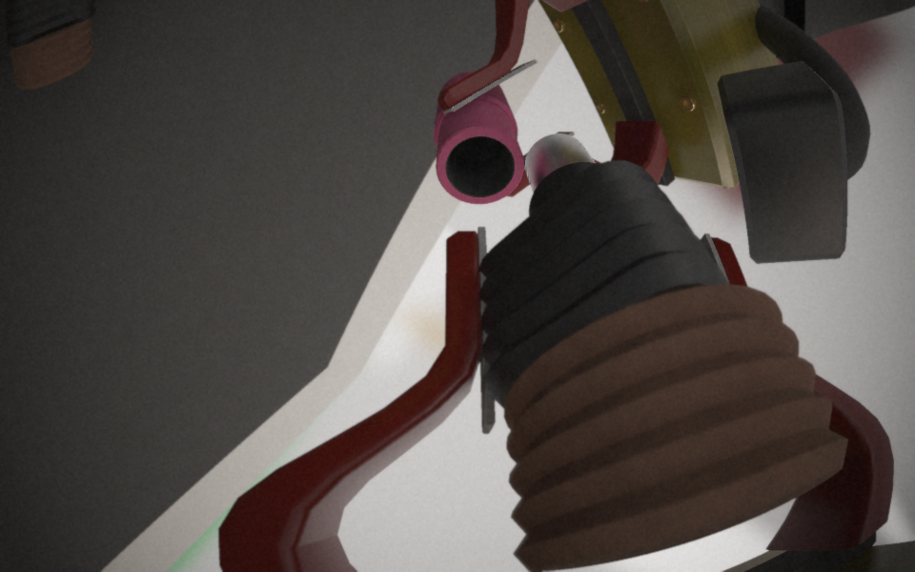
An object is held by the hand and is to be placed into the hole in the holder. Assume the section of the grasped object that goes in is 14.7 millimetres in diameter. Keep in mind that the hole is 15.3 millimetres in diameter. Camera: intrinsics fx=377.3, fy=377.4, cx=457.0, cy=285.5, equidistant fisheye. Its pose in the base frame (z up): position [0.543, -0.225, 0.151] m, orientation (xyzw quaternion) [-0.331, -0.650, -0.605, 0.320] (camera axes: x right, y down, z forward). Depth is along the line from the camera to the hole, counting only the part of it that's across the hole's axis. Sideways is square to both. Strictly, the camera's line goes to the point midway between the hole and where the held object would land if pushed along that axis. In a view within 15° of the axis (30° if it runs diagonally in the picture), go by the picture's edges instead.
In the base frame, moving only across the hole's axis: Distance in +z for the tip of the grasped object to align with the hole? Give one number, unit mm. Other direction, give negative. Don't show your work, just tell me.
-13.0
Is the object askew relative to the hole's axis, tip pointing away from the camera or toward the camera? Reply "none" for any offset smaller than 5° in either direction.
none
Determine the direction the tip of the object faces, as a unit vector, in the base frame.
[-0.58, 0.68, -0.45]
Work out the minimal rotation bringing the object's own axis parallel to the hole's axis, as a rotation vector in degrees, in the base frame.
[0, 0, 0]
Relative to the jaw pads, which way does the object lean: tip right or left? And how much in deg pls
0°
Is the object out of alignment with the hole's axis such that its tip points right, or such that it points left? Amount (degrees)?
0°
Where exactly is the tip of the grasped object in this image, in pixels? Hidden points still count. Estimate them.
(556, 162)
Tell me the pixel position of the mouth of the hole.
(480, 168)
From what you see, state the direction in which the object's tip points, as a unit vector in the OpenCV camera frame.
[-0.01, -0.70, 0.72]
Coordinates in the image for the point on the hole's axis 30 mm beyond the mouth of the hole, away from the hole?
(490, 250)
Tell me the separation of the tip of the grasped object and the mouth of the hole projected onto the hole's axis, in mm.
1.0 mm
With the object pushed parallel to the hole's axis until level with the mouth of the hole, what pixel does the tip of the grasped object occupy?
(555, 160)
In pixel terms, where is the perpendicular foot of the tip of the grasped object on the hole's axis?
(480, 170)
